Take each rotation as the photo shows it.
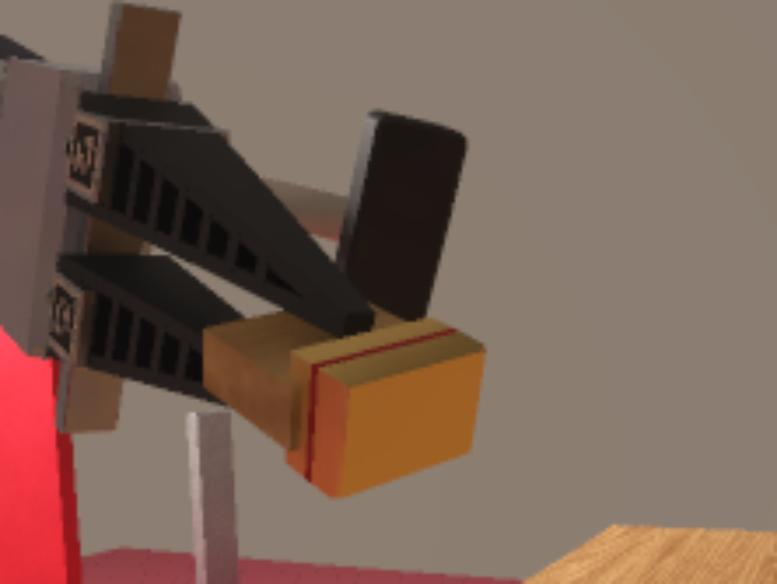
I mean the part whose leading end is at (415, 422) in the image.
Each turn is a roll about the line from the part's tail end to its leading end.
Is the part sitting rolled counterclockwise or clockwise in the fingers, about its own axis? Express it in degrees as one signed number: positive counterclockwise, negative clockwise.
11.3

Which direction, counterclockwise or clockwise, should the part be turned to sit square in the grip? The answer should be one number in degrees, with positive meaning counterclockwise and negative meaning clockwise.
-11.3

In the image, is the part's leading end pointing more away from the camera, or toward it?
Toward
